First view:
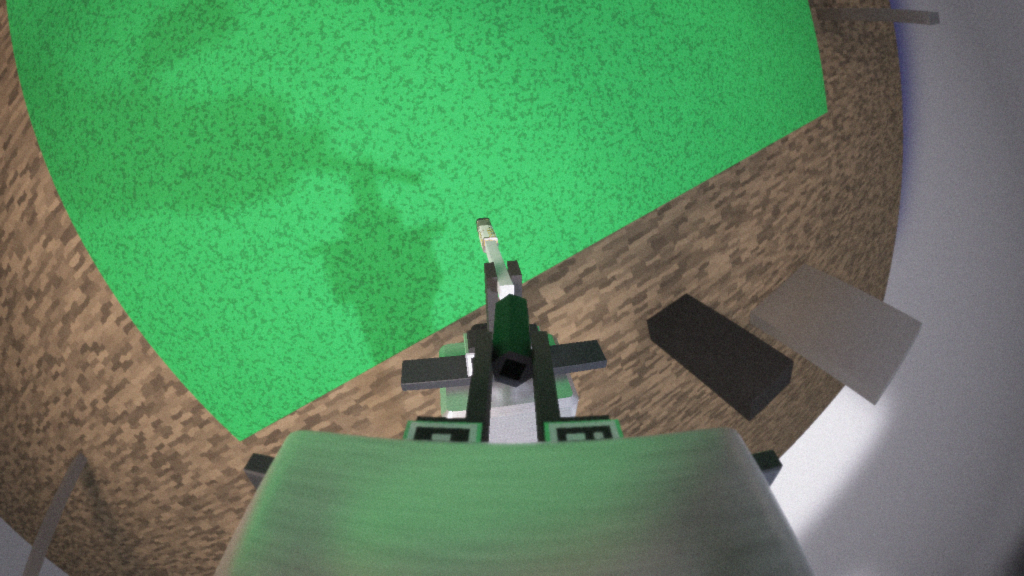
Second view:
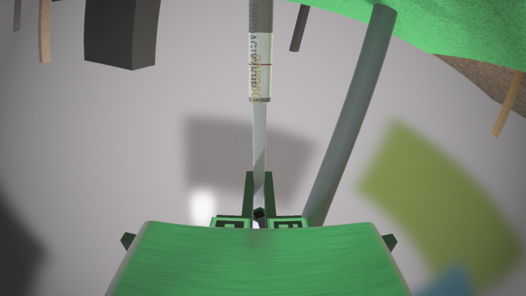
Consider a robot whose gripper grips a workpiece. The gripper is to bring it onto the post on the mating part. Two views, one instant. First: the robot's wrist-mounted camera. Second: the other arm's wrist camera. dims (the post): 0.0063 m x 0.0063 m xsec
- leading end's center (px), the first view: [512, 308]
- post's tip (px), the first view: [506, 292]
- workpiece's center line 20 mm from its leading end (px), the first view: [512, 334]
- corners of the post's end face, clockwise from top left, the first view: [499, 286], [513, 284], [514, 298], [499, 299]
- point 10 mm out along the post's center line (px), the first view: [510, 302]
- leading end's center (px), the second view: [258, 214]
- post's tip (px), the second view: [259, 199]
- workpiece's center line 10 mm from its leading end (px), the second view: [260, 222]
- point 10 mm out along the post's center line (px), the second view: [258, 209]
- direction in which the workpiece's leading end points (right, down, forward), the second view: [-0.14, -0.82, -0.56]
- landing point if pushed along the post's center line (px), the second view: [259, 200]
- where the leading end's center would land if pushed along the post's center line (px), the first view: [506, 292]
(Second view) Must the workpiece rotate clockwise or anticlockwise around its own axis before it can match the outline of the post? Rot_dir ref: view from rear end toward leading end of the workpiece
anticlockwise
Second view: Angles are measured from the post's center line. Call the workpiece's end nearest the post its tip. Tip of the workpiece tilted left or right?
Left
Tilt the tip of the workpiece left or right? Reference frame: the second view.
Right
